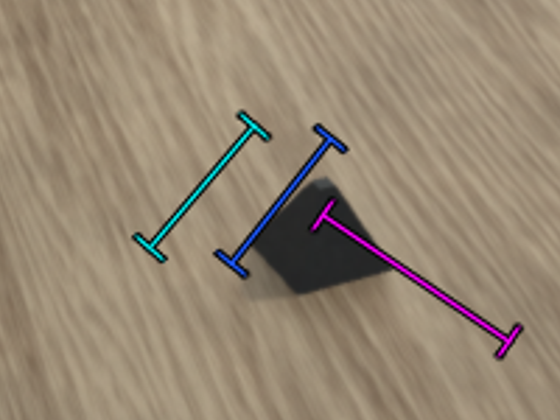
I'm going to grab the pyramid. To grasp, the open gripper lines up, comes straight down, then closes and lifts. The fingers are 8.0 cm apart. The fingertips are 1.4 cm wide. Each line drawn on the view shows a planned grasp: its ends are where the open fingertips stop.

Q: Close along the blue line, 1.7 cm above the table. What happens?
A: It slips out of the fingers as they lift.
